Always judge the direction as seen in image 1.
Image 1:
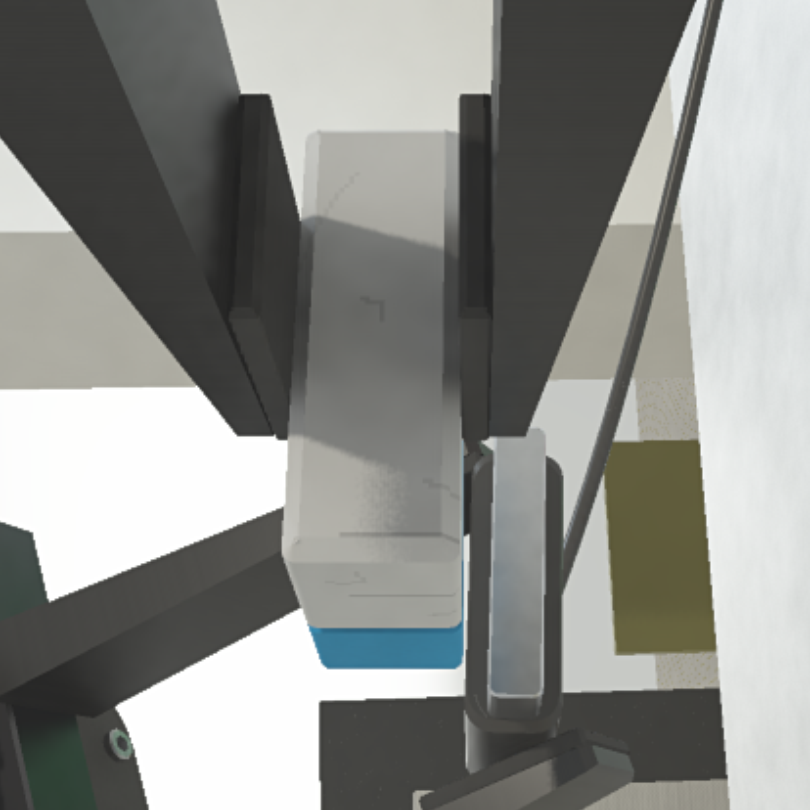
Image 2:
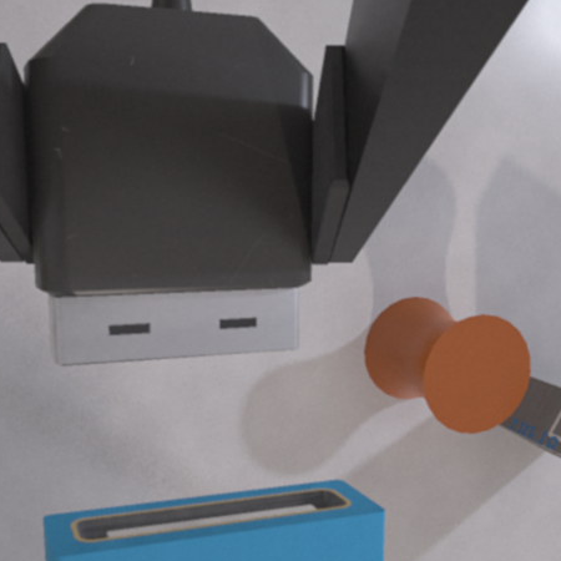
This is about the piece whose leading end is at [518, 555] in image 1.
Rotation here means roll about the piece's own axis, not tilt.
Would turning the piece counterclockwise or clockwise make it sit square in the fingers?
Counterclockwise
